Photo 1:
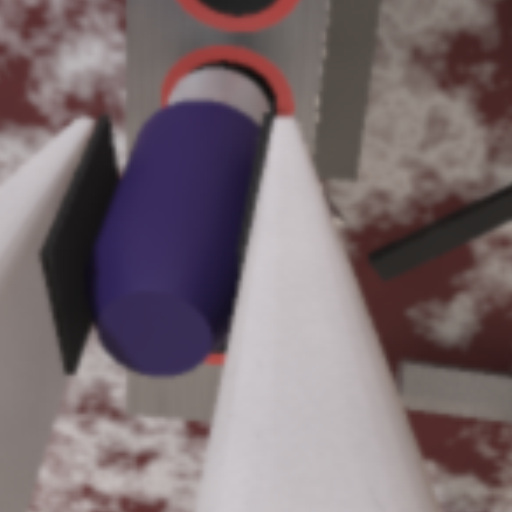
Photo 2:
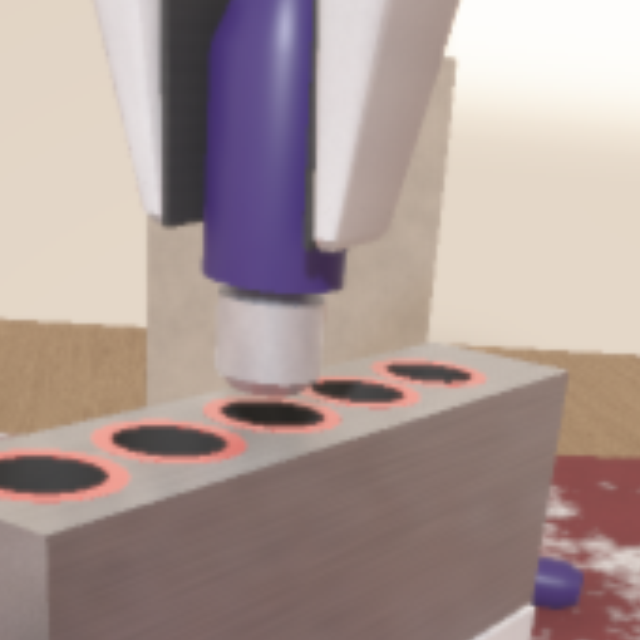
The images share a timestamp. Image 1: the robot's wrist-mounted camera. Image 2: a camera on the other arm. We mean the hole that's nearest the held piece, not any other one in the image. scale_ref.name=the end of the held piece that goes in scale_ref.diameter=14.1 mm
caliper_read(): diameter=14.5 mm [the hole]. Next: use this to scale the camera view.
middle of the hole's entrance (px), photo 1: (227, 103)
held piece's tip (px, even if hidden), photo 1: (221, 105)
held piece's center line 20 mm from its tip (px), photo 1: (197, 187)
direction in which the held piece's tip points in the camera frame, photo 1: [0.01, -0.54, 0.84]
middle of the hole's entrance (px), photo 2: (272, 413)
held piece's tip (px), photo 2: (266, 386)
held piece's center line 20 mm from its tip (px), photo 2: (276, 229)
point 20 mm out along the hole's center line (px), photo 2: (280, 261)
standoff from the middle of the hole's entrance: 4.2 mm
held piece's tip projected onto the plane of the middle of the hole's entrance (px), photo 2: (265, 417)
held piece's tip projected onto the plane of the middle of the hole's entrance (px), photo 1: (225, 89)
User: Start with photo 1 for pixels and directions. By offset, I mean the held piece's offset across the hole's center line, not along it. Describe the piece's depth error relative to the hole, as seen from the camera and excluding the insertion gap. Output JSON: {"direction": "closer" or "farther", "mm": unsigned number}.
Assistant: {"direction": "closer", "mm": 2.2}
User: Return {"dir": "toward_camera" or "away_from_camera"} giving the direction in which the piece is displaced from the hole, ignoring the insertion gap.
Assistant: {"dir": "toward_camera"}
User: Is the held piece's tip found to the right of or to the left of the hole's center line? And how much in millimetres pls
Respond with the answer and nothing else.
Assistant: 0.8 mm left
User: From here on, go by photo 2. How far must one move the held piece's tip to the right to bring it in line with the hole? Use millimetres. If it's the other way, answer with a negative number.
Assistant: +1.0
